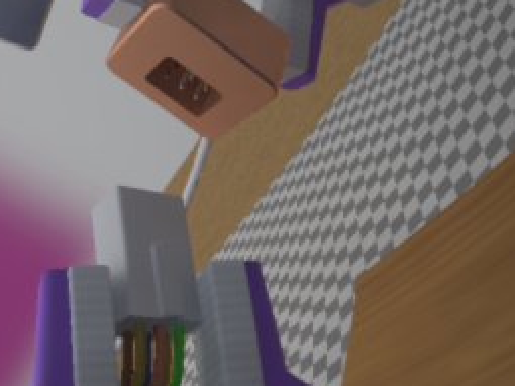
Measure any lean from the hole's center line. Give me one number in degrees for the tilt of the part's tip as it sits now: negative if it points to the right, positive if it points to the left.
+29.1°
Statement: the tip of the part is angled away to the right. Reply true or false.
false
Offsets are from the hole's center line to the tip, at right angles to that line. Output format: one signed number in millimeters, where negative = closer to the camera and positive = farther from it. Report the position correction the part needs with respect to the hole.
2.1
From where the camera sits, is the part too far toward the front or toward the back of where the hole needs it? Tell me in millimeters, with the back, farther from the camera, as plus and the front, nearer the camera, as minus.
-2.1 mm
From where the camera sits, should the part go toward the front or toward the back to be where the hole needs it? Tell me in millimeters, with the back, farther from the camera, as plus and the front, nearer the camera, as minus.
+2.1 mm
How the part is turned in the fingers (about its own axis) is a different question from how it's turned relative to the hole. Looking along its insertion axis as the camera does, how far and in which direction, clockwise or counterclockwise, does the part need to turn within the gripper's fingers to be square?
It needs to turn 20.4° counterclockwise in the fingers.
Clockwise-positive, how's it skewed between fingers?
+20.4°
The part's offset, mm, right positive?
0.8 mm
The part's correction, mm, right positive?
-0.8 mm
